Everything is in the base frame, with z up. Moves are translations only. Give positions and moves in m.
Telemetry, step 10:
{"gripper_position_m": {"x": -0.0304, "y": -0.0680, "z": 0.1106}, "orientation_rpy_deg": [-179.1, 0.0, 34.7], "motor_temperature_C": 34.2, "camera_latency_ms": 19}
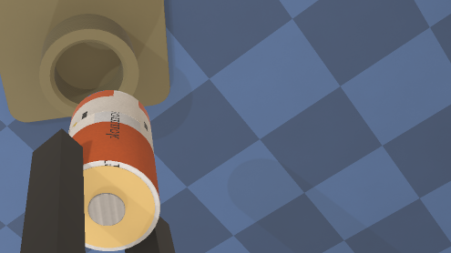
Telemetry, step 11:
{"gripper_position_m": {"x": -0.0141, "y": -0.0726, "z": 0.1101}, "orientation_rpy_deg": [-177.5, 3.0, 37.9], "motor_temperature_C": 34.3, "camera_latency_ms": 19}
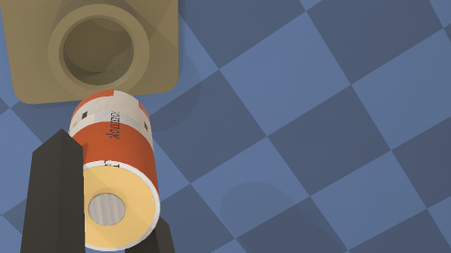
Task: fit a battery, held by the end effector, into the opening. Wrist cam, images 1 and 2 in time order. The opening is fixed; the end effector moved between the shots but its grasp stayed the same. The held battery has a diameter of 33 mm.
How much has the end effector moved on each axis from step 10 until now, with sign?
{"x": 0.0163, "y": -0.0046, "z": -0.0005}
